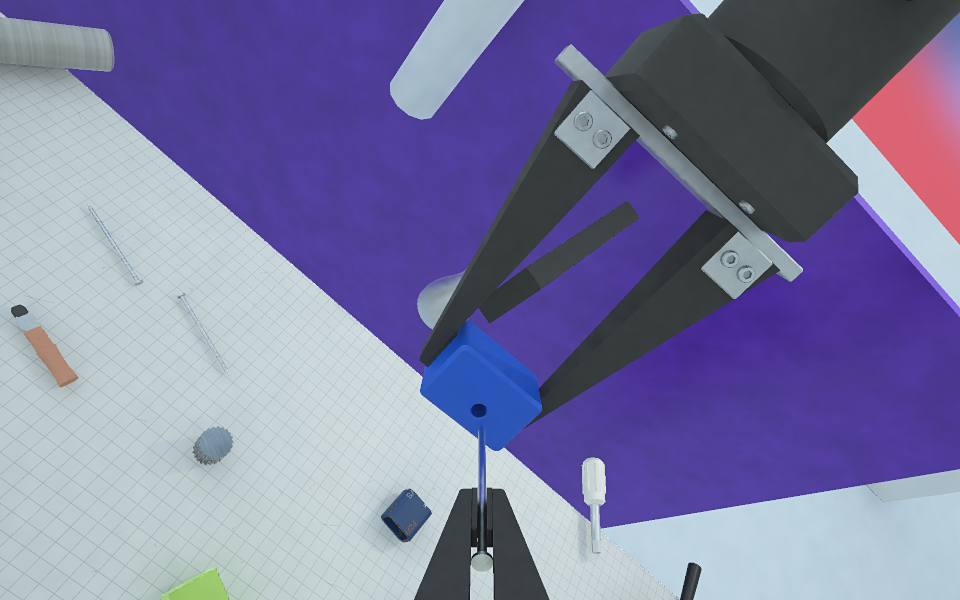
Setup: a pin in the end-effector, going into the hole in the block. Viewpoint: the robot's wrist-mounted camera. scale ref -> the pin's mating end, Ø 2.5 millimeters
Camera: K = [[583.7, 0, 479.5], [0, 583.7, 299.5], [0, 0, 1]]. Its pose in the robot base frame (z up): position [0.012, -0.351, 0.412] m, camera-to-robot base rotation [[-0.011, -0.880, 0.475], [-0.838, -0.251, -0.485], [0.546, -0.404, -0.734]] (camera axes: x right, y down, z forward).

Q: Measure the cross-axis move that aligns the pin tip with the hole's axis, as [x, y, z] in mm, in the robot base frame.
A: [3.6, 3.0, 2.8]
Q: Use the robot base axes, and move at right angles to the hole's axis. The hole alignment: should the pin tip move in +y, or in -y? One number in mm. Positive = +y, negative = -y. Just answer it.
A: 3.0
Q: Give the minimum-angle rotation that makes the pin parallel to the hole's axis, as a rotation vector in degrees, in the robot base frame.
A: [0, 0, 0]
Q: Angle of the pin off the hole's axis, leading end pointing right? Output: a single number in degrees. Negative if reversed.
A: 0
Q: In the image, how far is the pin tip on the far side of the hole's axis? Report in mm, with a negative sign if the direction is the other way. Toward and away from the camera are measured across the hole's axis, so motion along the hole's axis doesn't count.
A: 5.4
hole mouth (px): (478, 411)
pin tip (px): (481, 424)
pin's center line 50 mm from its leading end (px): (482, 521)
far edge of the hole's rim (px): (478, 418)
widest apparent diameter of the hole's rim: 16 px
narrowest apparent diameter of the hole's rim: 14 px
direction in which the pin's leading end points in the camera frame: [0.00, -0.33, 0.94]
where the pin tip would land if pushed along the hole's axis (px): (481, 424)
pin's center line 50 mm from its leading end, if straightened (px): (481, 521)
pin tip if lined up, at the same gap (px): (478, 411)
